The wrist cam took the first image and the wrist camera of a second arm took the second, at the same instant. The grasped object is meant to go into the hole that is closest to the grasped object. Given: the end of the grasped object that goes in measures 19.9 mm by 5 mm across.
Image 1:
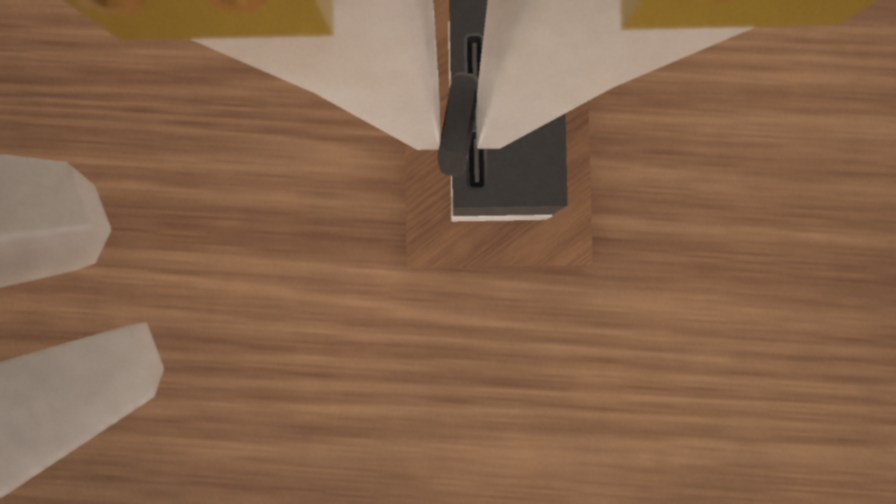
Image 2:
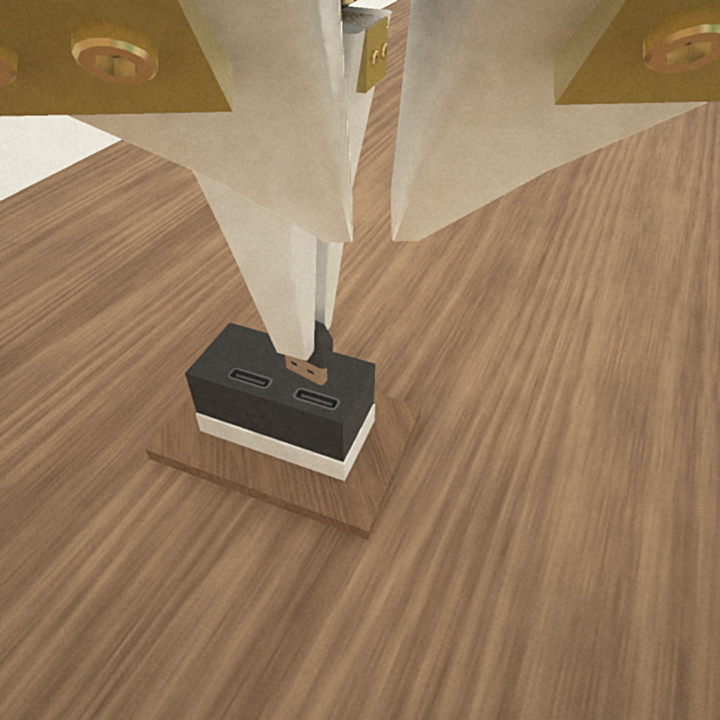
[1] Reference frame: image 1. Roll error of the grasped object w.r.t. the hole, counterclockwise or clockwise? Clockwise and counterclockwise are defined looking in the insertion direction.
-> Clockwise

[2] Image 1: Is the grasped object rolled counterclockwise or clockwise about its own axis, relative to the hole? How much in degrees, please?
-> 11° clockwise

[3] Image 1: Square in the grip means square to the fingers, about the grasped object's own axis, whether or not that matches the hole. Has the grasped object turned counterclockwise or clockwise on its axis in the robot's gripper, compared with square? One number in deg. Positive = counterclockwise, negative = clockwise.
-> -11
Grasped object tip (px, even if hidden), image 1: [458, 142]
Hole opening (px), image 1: [476, 159]
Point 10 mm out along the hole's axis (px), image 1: [478, 153]
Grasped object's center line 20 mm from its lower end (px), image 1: [458, 124]
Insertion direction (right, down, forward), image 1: [0.01, 0.04, 1.00]
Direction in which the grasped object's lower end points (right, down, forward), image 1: [0.02, 0.02, 1.00]
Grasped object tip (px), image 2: [306, 373]
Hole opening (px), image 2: [316, 398]
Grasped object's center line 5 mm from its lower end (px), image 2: [306, 365]
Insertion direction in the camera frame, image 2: [-0.01, 0.72, 0.69]
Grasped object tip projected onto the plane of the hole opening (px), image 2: [309, 408]
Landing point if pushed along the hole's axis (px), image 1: [458, 159]

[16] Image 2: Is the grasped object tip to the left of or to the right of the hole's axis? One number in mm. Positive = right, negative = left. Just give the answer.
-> -3.5

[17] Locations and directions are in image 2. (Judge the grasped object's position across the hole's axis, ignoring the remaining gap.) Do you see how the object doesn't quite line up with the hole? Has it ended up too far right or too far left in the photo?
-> It's ended up too far left.
